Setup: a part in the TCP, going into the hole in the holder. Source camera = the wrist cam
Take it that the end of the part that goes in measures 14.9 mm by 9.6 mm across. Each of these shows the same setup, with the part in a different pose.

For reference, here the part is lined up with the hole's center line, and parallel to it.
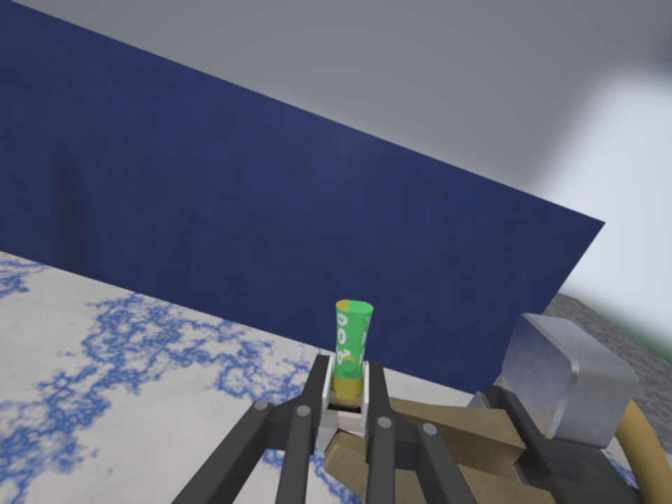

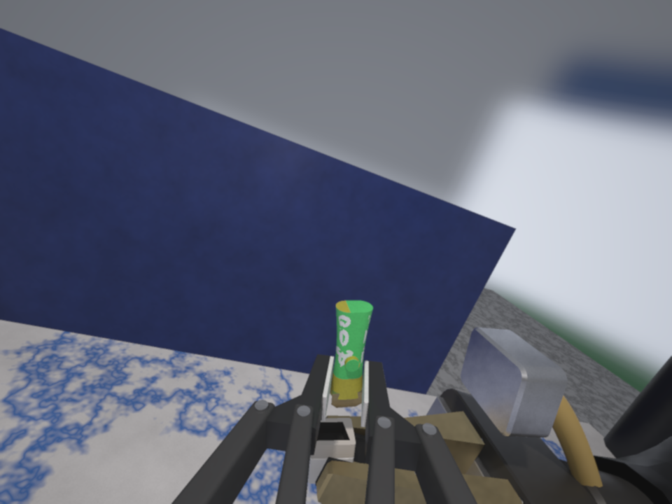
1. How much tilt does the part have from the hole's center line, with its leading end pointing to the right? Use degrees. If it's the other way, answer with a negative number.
+0.5
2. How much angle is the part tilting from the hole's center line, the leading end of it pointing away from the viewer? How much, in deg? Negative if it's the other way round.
+2.1

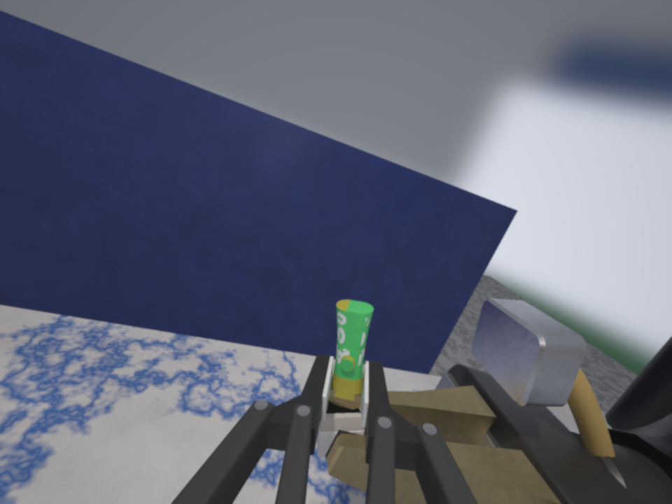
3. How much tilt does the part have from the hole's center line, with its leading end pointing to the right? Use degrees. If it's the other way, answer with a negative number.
0.0
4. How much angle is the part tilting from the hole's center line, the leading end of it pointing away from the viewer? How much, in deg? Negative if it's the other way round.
0.0

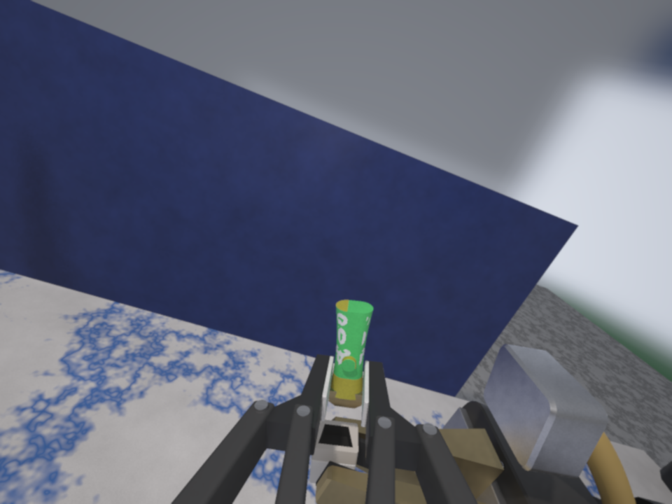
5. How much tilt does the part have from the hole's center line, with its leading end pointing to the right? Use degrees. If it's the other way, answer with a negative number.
+1.8
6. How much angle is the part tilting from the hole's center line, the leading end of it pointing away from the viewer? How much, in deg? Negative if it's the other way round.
-1.7

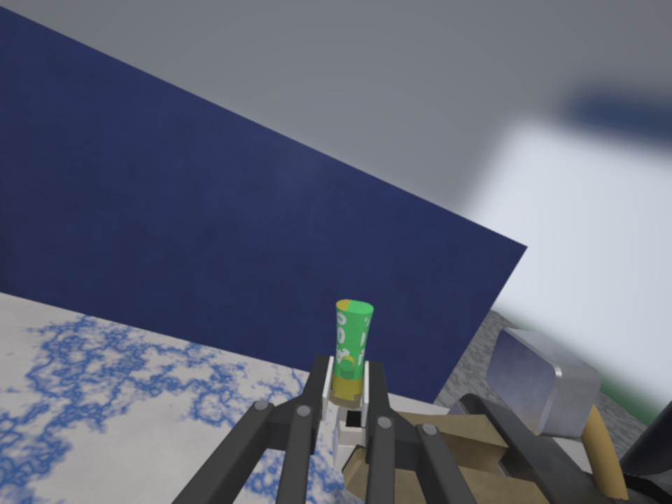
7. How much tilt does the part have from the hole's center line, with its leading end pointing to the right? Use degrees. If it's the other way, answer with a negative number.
+2.9
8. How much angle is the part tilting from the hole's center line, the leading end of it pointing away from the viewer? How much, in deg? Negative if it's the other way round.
+4.8

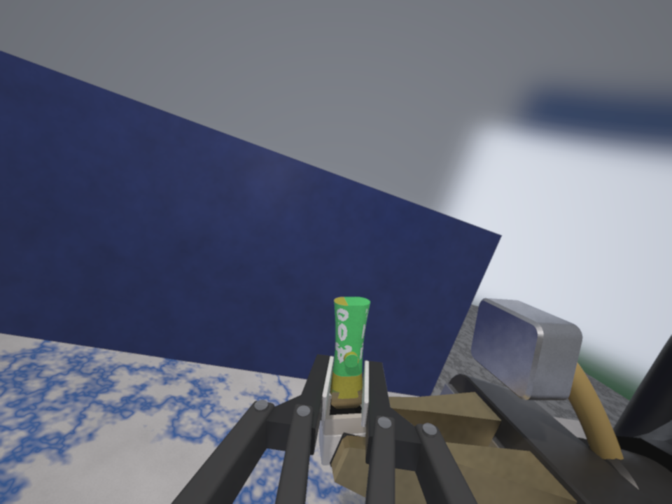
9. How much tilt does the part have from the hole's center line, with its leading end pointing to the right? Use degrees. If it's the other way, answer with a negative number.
+0.3
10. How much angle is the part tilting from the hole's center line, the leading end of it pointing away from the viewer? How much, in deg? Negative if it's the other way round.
+0.2

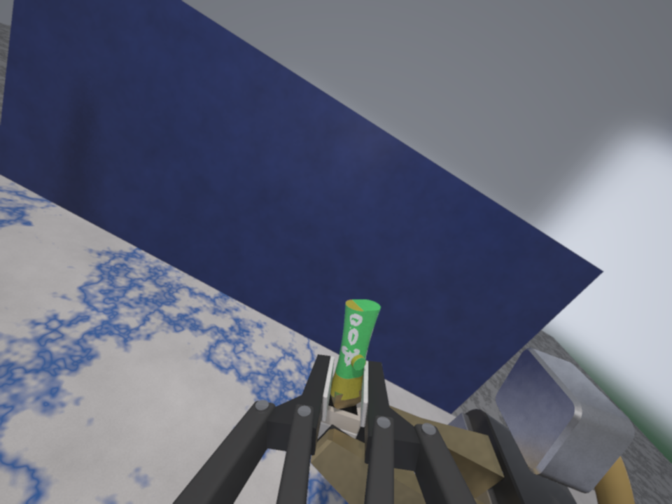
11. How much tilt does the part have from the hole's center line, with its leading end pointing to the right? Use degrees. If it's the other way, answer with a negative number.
+6.8
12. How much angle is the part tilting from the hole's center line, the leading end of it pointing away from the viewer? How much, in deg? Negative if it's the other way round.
-2.5

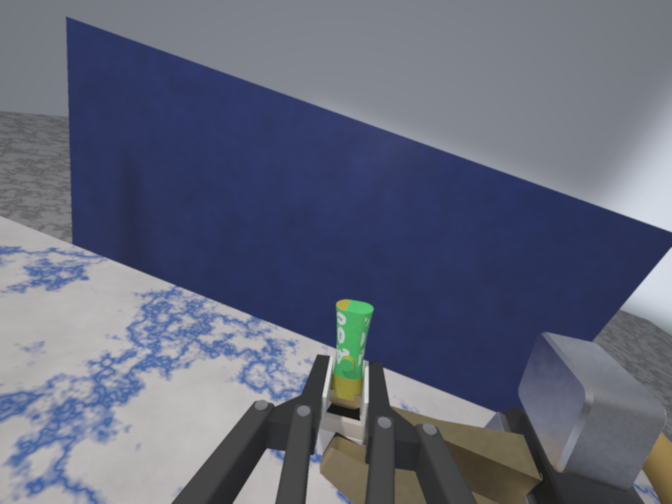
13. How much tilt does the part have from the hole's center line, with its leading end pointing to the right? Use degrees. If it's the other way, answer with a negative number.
-0.1
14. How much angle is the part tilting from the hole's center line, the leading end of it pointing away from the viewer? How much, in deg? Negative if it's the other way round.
0.0
